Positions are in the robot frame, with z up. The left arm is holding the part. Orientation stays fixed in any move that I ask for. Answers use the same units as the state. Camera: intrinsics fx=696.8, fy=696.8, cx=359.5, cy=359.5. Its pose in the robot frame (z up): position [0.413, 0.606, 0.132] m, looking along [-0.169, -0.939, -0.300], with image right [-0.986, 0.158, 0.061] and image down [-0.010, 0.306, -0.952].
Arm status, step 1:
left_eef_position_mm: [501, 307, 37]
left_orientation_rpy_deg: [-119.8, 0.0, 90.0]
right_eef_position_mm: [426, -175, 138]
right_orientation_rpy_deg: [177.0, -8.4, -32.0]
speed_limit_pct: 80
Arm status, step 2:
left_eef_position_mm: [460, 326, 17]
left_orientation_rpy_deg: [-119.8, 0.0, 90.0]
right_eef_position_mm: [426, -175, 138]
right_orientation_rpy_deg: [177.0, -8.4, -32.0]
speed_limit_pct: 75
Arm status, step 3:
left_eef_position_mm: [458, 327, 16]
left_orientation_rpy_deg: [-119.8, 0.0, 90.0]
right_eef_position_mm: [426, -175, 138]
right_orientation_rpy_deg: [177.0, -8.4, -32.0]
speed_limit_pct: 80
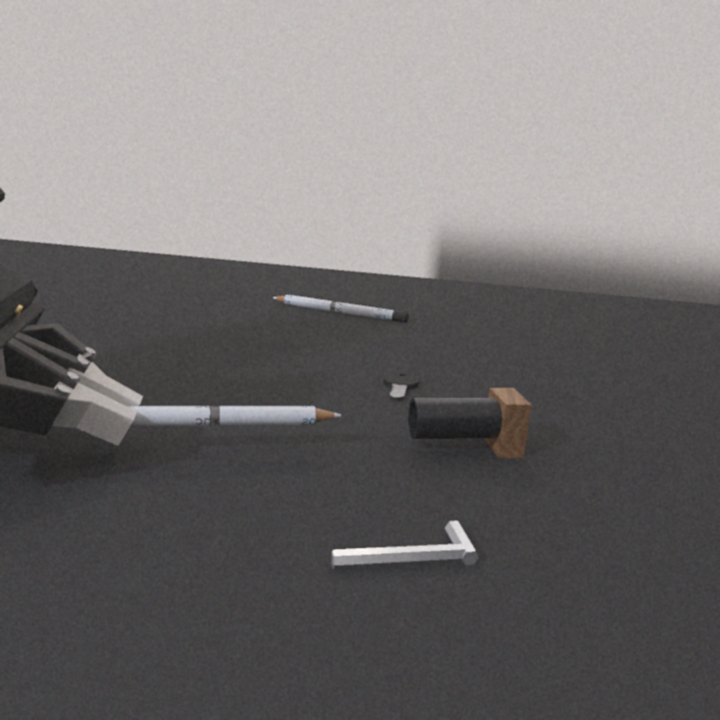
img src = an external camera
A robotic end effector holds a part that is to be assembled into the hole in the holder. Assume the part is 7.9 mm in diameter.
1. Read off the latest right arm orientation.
[177.0, -8.4, -32.0]
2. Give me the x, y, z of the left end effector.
[458, 327, 16]
